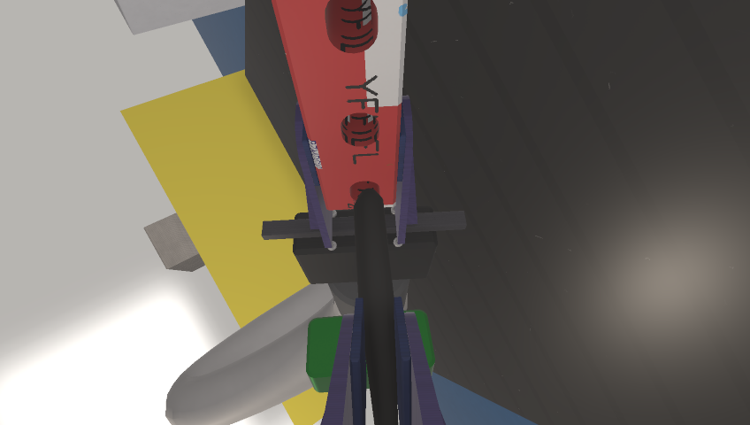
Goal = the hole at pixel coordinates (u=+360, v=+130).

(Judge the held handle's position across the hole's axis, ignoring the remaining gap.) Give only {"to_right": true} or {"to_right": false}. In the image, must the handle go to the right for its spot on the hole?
{"to_right": false}

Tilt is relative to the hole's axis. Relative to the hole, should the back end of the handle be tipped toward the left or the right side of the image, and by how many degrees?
Toward the left side, 2 degrees

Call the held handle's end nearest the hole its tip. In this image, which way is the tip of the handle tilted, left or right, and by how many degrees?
Left, 2 degrees

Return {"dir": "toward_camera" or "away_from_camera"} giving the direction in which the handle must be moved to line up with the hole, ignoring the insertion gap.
{"dir": "toward_camera"}

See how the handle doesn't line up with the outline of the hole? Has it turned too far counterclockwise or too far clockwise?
clockwise

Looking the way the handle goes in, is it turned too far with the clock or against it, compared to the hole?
With it

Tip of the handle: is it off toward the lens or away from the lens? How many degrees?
Away from the lens, 5°

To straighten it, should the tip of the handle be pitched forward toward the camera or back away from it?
The tip should be pitched forward toward the camera.

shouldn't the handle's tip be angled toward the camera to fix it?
yes

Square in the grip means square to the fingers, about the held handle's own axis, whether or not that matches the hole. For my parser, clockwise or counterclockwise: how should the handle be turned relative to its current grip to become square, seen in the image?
counterclockwise

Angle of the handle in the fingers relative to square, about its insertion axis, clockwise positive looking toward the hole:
+29°

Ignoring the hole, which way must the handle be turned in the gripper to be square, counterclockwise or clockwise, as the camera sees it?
It must be turned counterclockwise in the gripper.
